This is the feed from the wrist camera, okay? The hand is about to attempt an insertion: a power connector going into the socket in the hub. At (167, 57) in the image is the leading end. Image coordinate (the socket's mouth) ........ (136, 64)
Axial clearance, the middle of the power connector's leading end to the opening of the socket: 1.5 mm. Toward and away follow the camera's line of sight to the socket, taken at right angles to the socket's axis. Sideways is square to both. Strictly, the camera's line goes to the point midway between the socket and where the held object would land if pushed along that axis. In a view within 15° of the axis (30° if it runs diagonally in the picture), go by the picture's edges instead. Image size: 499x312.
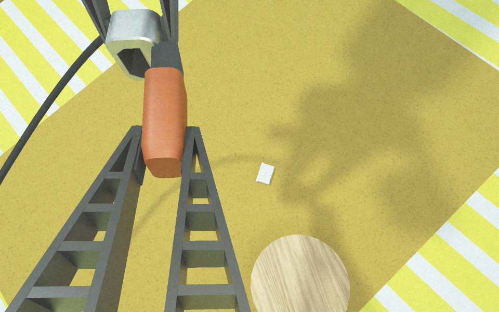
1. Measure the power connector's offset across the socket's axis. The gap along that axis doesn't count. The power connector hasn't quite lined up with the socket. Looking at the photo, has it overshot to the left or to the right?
It has overshot to the right.
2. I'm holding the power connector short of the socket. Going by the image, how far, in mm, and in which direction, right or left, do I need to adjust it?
14.2 mm, left
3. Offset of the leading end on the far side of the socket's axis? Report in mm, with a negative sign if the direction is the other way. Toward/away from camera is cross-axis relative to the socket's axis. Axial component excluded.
-12.8
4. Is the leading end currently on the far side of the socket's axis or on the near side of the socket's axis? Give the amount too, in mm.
Near side, 12.8 mm
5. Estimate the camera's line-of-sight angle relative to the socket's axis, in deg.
55°
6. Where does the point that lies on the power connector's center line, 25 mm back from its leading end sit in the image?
(167, 102)
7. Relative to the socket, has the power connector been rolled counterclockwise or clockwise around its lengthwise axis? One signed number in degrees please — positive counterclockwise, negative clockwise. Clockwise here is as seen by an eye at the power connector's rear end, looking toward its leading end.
-7
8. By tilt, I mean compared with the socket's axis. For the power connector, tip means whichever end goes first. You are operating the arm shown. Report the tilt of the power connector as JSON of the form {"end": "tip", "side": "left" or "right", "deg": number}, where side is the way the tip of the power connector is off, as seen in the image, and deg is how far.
{"end": "tip", "side": "left", "deg": 5}
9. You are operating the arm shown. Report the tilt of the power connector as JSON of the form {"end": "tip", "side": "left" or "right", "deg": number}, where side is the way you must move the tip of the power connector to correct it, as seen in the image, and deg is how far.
{"end": "tip", "side": "right", "deg": 5}
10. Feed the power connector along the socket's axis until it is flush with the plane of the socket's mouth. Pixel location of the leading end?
(168, 55)
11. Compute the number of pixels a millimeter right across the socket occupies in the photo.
2.1
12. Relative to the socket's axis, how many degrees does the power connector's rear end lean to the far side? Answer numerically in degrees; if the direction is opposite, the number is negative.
-2
